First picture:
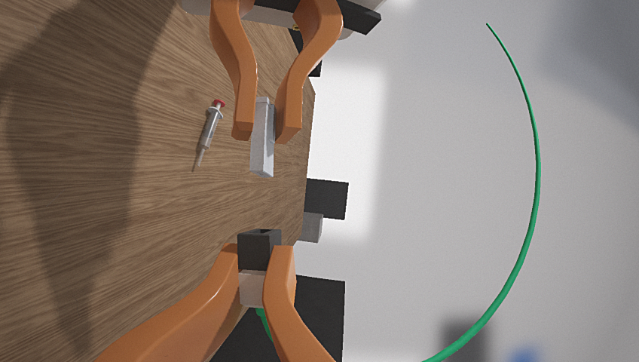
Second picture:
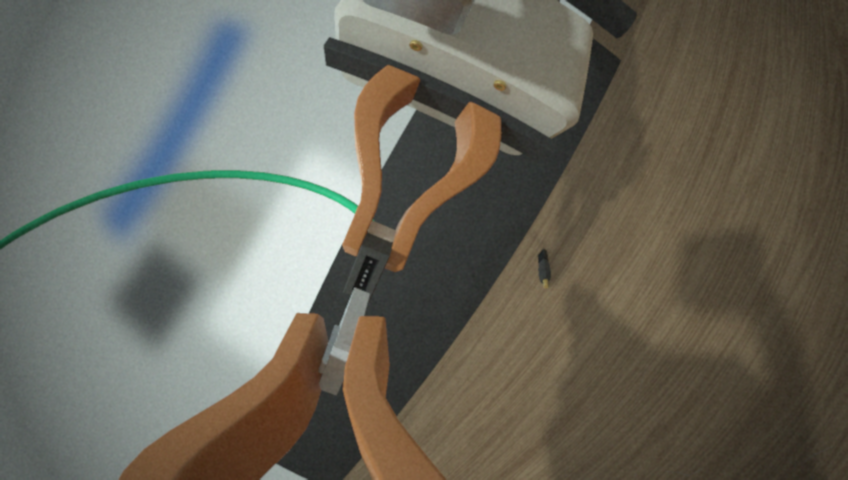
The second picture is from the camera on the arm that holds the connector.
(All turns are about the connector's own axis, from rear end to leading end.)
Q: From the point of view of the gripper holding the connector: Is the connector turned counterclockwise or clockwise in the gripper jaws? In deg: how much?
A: clockwise, 24°

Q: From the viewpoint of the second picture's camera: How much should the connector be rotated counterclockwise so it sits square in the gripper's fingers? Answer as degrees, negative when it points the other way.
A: 24

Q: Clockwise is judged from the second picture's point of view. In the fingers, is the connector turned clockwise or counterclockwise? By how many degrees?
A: clockwise, 24°

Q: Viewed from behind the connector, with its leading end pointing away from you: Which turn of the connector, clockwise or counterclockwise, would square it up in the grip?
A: counterclockwise

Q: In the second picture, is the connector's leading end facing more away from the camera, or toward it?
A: away
